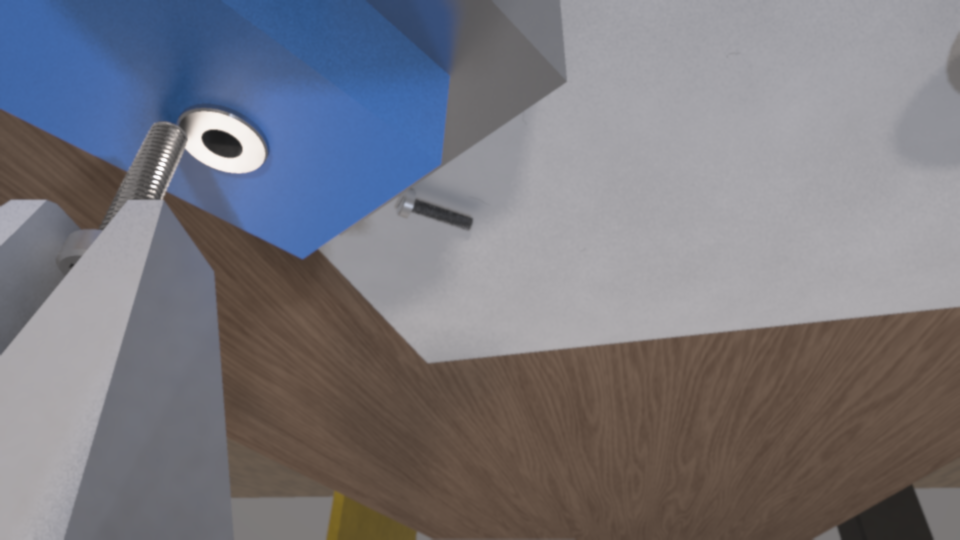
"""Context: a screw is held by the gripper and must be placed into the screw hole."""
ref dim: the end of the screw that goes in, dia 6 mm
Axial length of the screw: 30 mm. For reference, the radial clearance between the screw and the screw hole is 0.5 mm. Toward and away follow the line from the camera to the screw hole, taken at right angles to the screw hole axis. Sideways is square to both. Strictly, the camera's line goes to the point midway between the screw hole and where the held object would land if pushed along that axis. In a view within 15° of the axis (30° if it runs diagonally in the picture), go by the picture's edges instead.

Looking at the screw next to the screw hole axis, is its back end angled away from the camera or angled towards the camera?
towards

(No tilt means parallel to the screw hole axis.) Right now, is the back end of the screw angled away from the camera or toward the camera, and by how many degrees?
Toward the camera, 2 degrees

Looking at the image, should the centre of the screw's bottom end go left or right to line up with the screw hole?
right

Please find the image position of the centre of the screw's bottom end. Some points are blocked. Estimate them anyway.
[170, 133]

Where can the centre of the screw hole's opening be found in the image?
[222, 144]

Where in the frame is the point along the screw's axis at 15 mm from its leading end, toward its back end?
[139, 197]

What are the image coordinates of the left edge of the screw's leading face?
[152, 125]

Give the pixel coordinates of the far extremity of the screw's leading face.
[166, 143]

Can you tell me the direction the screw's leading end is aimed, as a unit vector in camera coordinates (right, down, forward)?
[0.00, -0.82, 0.57]

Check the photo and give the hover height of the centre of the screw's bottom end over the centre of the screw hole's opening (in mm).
0.3 mm

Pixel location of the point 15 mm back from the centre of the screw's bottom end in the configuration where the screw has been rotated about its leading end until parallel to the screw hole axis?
[137, 198]

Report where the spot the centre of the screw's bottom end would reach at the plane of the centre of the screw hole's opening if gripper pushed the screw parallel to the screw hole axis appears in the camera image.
[170, 132]
